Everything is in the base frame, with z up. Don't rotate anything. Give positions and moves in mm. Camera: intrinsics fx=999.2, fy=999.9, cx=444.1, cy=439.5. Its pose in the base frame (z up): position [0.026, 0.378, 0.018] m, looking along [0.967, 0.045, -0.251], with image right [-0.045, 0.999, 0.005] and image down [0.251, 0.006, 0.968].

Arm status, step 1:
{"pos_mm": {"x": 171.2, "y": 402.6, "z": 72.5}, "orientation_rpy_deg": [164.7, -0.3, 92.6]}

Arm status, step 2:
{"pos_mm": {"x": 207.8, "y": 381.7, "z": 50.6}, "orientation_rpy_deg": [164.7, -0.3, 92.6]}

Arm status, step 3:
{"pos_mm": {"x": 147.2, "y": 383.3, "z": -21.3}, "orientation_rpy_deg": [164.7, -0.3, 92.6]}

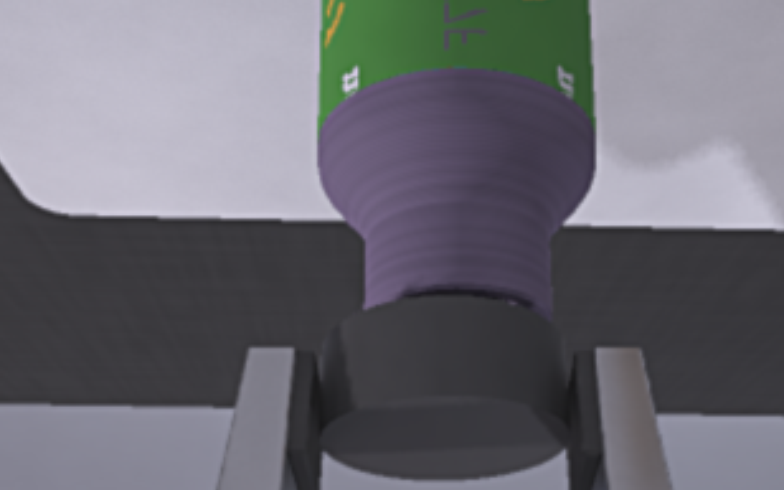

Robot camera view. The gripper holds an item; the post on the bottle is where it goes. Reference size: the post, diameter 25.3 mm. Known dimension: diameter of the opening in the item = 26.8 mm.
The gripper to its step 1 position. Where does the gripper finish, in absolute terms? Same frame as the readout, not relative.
{"x": 171.2, "y": 402.6, "z": 72.5}

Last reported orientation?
[164.7, -0.3, 92.6]
